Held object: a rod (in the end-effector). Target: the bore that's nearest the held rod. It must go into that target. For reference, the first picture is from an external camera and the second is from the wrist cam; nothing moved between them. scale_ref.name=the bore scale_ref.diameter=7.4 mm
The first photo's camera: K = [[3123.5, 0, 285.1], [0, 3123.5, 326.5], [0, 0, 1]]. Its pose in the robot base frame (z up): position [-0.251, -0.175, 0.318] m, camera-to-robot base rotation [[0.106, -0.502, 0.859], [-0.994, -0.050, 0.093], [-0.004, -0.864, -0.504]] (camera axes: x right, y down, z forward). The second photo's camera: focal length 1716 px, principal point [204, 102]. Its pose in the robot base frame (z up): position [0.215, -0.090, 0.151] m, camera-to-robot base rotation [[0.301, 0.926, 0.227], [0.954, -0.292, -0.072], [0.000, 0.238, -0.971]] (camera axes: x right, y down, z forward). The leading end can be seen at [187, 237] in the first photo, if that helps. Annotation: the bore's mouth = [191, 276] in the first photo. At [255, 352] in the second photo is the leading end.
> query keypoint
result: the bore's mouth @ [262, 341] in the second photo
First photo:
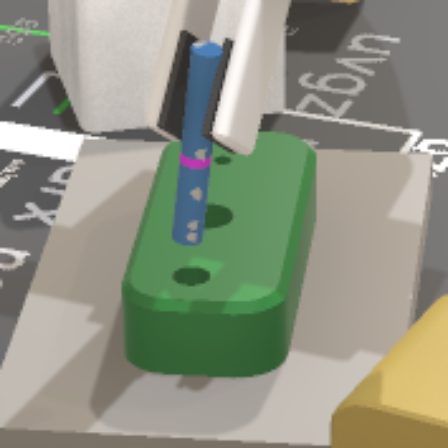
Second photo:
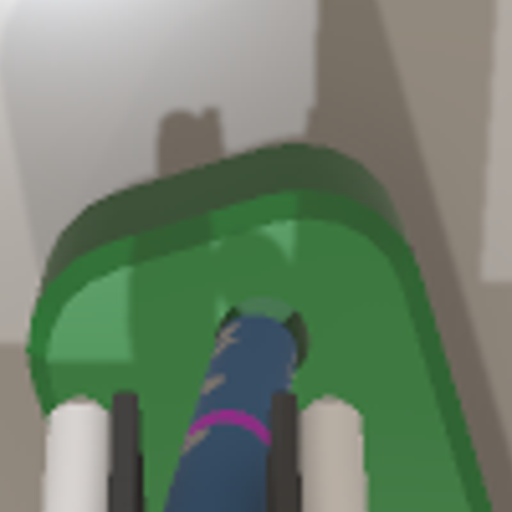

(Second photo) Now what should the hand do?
Tilt the rod's rear end 7° to the right, pivoting on its leading end. Shift the rod 0.6 mm to the right and 3.3 mm further from the camera. Then slide it straight in.
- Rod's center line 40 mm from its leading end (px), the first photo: [207, 50]
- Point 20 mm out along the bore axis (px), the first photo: [189, 183]
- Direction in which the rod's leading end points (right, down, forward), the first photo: [-0.11, 0.83, 0.55]
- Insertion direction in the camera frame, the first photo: [0.00, 0.86, 0.50]
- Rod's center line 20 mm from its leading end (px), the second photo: [224, 476]
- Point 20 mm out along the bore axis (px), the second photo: [272, 453]
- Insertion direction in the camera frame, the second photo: [0.00, -0.24, 0.97]
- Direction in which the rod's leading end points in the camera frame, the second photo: [0.12, -0.23, 0.96]
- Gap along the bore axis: 10.2 mm
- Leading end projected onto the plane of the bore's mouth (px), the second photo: [251, 302]
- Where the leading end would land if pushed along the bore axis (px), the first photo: [188, 284]
